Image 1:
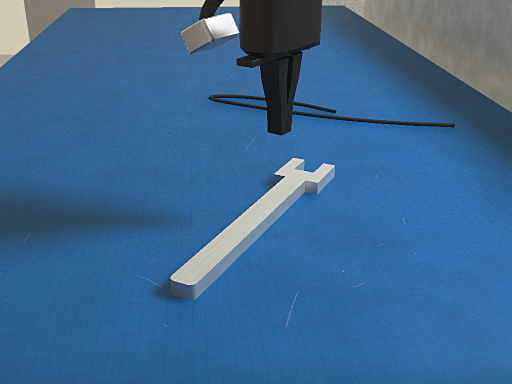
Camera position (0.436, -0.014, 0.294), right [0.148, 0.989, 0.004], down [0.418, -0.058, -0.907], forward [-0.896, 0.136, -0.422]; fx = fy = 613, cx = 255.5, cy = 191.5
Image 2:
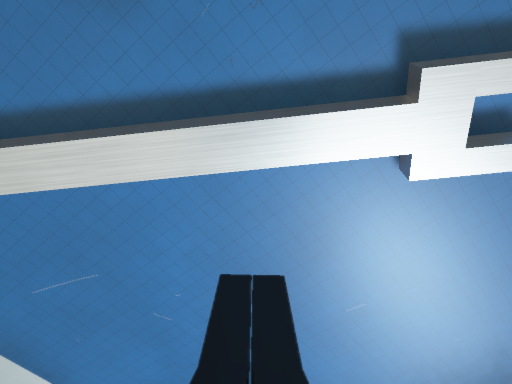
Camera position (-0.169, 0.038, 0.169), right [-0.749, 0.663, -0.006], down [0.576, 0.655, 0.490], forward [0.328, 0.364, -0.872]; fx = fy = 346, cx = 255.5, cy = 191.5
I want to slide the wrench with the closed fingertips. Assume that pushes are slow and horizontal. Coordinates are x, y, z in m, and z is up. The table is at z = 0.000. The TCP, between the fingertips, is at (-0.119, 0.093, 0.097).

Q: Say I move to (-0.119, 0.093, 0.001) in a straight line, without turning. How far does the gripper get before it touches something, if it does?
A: About 0.082 m
